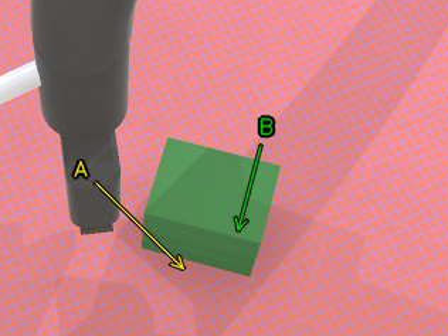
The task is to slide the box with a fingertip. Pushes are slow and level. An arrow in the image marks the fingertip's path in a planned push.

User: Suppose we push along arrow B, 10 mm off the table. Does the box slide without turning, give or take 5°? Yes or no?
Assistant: No
